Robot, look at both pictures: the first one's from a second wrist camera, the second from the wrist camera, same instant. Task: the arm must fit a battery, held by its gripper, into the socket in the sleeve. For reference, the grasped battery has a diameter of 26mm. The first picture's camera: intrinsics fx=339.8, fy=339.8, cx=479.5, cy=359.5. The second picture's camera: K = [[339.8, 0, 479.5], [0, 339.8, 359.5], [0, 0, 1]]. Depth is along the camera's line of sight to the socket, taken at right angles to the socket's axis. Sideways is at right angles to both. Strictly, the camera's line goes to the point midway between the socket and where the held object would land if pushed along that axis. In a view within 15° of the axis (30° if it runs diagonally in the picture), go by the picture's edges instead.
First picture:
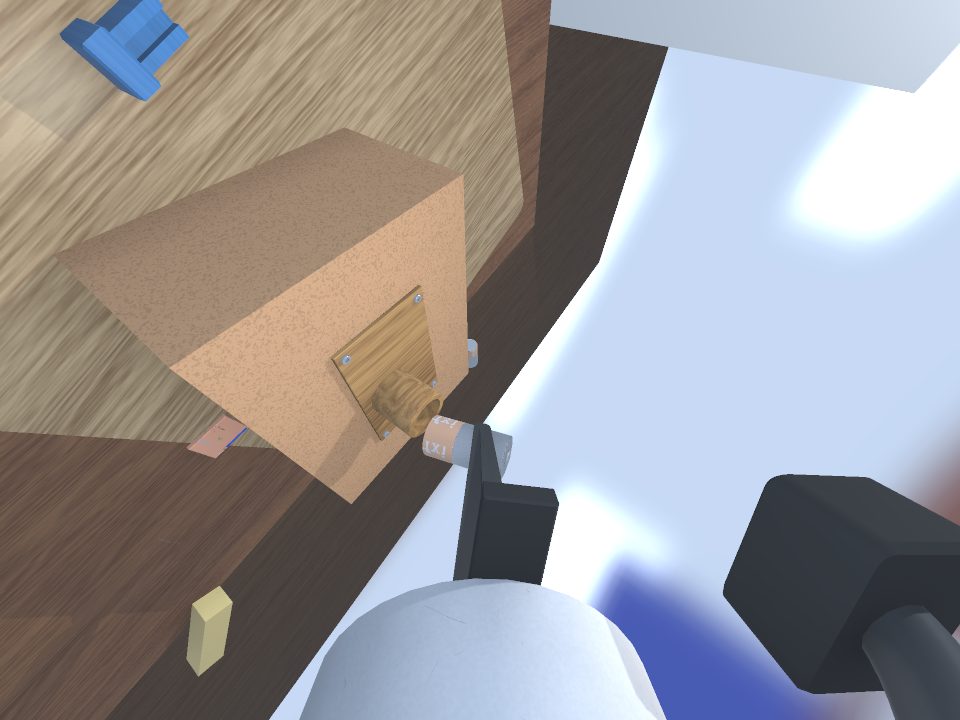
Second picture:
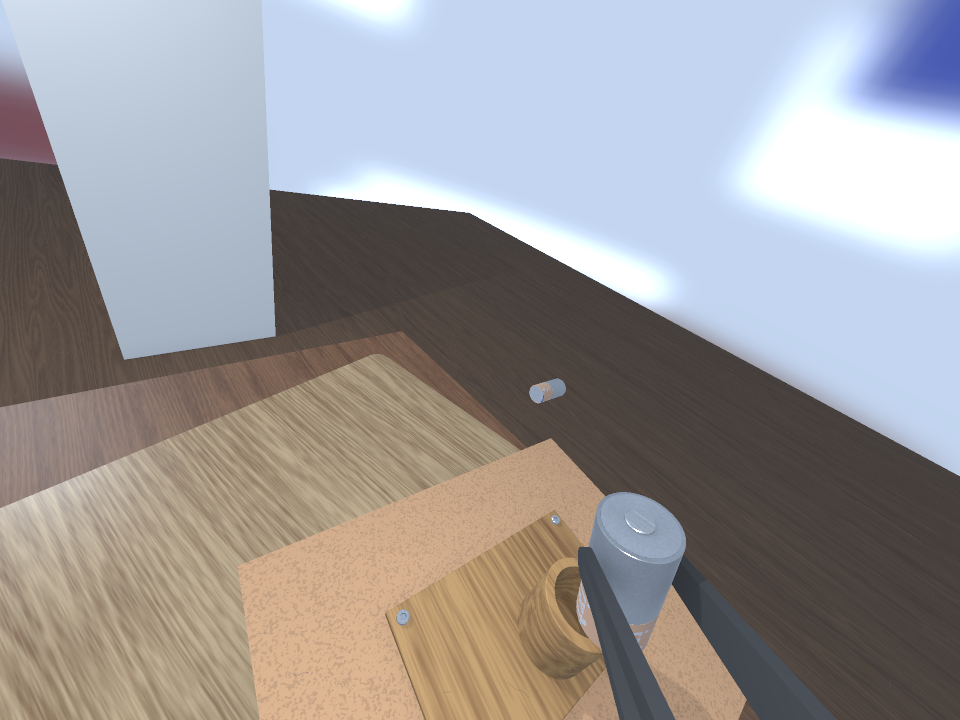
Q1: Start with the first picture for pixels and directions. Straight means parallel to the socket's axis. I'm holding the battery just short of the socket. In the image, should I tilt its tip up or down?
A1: Up

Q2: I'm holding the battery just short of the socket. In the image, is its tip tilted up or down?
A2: Down

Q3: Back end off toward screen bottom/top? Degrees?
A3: Toward screen top, 18°

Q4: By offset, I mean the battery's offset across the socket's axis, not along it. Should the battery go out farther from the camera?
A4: Yes

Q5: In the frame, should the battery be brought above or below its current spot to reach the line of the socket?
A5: Above

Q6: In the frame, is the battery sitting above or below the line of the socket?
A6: Below

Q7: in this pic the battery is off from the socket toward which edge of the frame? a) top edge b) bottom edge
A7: b
